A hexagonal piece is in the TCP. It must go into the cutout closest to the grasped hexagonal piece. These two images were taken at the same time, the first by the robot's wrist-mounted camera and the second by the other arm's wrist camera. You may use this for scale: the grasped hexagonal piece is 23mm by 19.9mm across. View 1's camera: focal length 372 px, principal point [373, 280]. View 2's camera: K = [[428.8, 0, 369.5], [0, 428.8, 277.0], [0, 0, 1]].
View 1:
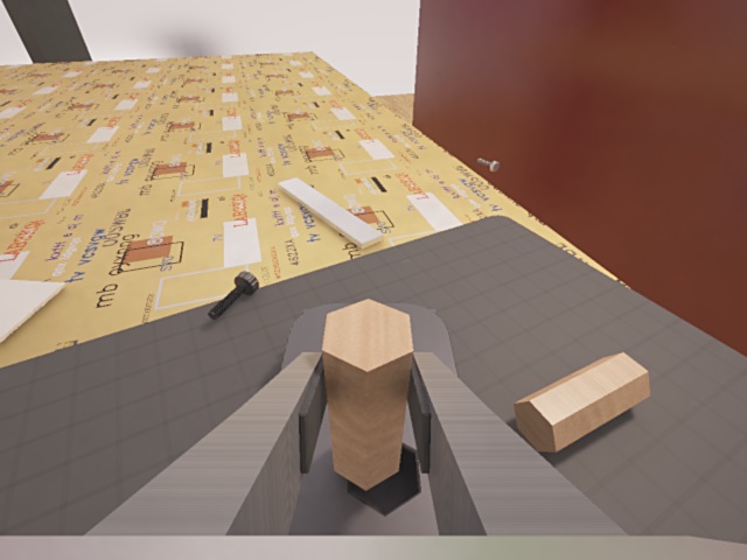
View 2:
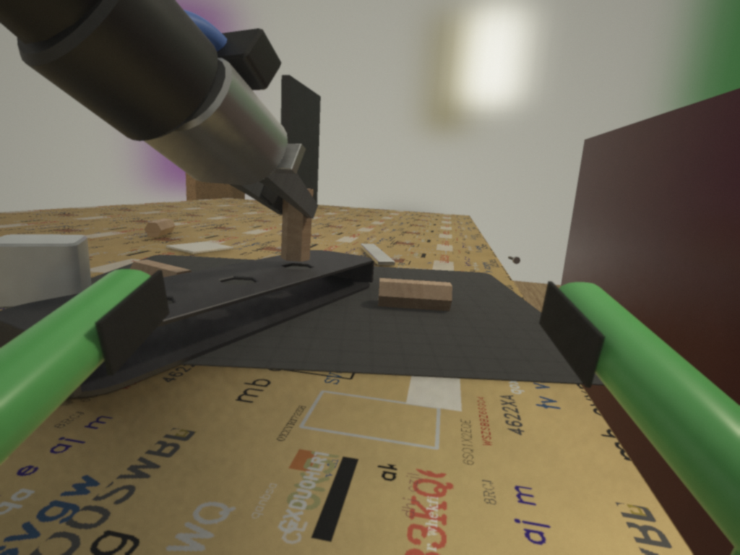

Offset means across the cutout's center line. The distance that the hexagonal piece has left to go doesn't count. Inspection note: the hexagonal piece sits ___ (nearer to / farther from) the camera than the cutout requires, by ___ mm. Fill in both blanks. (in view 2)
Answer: Farther from, 6.2 mm
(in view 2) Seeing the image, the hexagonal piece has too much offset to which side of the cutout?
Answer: The left
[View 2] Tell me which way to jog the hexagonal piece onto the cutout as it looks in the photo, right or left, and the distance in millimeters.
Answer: Right, 2.3 millimeters
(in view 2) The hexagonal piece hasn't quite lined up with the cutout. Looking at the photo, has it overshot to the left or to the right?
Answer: It has overshot to the left.
